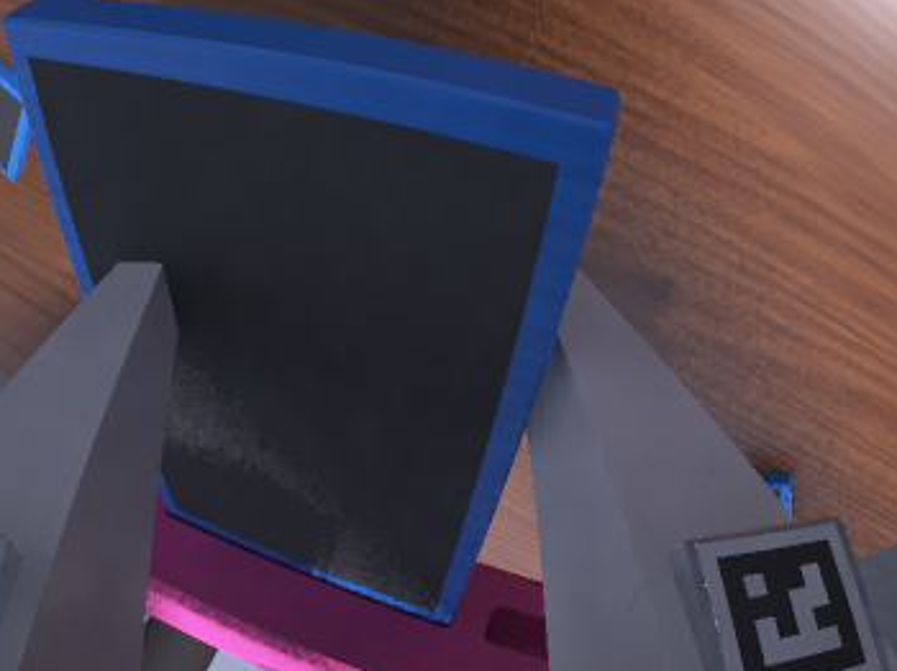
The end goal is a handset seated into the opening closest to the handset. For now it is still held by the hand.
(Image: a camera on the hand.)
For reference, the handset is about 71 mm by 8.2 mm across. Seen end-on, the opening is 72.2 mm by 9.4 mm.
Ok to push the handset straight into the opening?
Yes. It's lined up and straight, so guide it straight in.

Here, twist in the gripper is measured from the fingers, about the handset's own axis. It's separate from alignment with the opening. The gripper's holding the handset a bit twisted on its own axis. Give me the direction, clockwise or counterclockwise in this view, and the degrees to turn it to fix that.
Counterclockwise, 23°

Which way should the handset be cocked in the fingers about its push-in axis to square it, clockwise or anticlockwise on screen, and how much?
anticlockwise, 23°
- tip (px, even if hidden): (307, 555)
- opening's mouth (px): (306, 556)
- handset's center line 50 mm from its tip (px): (294, 434)
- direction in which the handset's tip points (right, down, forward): [0.00, 0.72, 0.70]
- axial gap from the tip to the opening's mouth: 0.8 mm
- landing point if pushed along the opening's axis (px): (307, 556)
